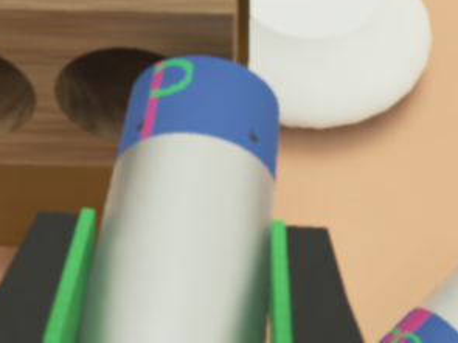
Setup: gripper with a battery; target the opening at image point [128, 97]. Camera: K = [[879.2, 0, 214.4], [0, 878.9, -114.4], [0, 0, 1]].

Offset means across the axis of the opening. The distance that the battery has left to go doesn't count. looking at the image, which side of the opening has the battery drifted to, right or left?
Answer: right
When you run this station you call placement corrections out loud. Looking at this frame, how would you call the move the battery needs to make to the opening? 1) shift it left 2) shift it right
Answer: 1
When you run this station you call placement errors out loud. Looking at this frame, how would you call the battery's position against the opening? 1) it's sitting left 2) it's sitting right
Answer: 2
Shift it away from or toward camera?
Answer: Away
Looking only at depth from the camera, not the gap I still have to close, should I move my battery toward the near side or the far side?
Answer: Toward the far side.
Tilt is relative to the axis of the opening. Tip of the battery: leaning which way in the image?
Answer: Right
